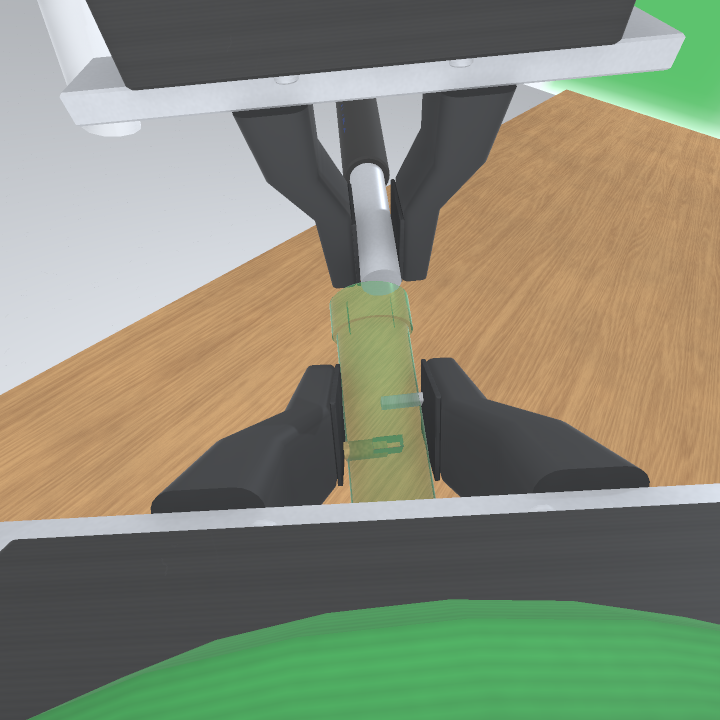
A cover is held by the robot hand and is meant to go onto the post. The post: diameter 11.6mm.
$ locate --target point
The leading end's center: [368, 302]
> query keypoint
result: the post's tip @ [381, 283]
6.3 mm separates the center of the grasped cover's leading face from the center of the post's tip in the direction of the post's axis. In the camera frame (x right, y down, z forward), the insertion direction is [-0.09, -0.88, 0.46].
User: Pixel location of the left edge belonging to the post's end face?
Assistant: [361, 285]

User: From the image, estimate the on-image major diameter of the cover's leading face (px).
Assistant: 79 px

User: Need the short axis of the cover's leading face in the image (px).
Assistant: 39 px

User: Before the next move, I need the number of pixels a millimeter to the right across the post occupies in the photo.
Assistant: 3.5

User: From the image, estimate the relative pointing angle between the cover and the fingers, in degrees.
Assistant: 48°

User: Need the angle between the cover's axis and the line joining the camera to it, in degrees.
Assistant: 61°

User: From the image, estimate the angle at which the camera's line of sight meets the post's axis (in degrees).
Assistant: 51°

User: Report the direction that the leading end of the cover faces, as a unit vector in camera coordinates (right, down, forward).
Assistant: [-0.10, -0.93, 0.35]

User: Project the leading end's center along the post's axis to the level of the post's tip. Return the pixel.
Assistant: [366, 284]

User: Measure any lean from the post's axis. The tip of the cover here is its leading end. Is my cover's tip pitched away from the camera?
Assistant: No.

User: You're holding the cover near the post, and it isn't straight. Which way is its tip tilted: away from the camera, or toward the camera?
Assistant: toward
